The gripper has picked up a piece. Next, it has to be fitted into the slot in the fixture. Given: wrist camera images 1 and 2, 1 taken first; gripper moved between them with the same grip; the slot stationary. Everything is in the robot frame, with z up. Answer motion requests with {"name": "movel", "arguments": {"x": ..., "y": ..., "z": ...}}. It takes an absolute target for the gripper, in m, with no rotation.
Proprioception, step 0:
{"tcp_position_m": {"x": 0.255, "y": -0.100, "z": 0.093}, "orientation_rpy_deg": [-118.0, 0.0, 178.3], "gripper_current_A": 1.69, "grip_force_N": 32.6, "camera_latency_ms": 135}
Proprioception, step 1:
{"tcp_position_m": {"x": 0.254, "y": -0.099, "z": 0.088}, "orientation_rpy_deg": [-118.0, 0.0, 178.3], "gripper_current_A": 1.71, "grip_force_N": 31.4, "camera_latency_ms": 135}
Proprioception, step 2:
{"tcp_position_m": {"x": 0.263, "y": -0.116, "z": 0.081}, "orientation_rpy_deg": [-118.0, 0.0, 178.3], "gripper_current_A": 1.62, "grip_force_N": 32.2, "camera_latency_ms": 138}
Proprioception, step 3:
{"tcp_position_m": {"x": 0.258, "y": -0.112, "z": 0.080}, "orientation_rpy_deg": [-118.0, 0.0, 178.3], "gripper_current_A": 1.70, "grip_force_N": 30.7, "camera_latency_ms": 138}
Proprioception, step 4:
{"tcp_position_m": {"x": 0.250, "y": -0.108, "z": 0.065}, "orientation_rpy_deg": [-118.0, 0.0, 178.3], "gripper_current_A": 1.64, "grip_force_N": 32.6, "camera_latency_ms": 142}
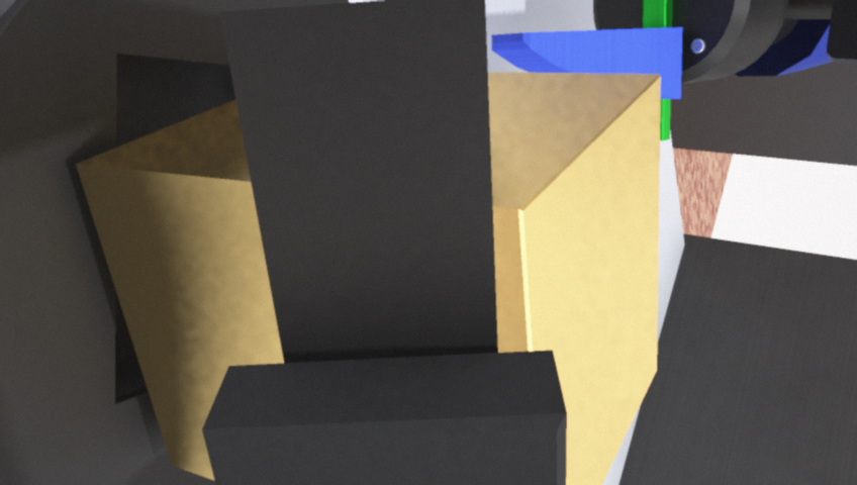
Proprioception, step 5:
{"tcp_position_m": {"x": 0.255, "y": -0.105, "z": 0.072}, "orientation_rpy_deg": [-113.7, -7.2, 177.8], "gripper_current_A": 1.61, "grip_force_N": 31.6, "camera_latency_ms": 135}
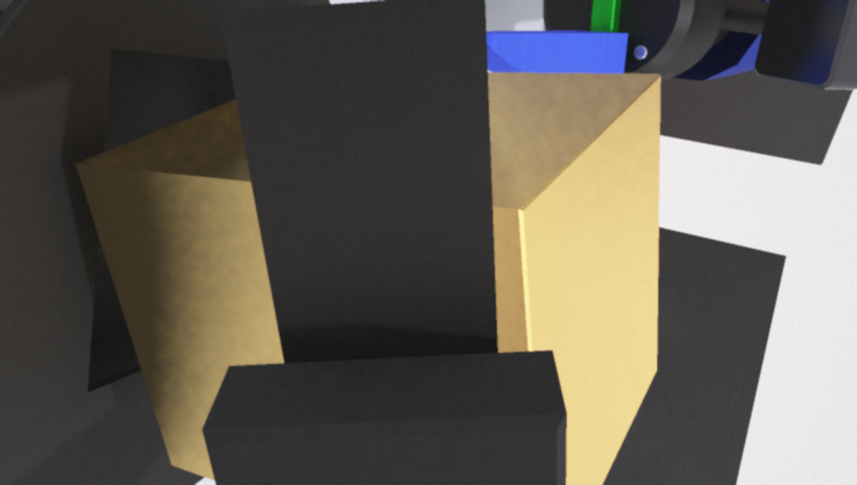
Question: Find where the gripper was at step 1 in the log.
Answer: {"x": 0.254, "y": -0.099, "z": 0.088}
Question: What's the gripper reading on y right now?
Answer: -0.105
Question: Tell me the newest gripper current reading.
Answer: 1.61 A
